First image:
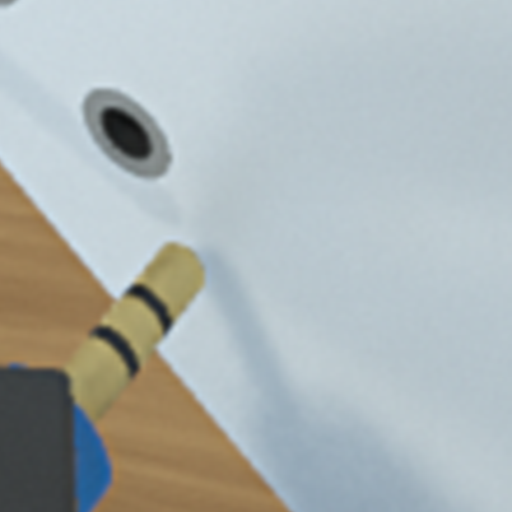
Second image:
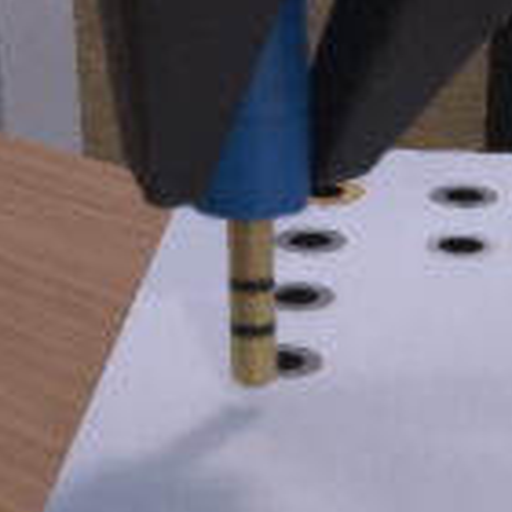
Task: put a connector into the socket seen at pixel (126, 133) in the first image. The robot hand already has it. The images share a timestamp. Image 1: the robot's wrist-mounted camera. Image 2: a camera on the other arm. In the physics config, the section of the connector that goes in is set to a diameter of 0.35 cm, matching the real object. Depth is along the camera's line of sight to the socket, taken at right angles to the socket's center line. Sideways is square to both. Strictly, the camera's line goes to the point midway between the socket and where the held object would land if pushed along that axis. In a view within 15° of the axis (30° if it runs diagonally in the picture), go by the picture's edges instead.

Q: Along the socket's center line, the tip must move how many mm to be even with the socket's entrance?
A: 1.7 mm
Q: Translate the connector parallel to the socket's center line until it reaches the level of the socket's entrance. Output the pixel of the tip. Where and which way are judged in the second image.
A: (254, 402)
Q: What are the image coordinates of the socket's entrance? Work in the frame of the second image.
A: (280, 361)
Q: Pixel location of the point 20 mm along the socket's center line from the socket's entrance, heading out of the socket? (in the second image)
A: (278, 116)
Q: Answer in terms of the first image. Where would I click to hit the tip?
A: (187, 260)
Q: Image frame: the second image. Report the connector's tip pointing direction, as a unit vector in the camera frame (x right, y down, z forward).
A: [0.00, 0.87, 0.50]
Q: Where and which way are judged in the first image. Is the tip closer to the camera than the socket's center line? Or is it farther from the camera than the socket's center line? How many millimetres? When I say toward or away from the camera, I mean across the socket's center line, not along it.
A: Farther, 3.0 mm
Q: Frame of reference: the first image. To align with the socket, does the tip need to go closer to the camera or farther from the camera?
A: Closer
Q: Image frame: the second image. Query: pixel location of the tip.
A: (253, 382)
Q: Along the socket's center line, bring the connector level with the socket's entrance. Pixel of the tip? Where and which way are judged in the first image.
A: (202, 240)
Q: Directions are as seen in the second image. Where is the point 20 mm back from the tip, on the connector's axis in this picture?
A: (248, 121)
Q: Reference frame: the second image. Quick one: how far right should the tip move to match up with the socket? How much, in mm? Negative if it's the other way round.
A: 2.2
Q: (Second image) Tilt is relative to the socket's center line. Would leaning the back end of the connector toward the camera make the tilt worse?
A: No
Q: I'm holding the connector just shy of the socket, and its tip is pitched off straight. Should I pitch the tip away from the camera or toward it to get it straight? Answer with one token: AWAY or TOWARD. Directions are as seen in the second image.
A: AWAY
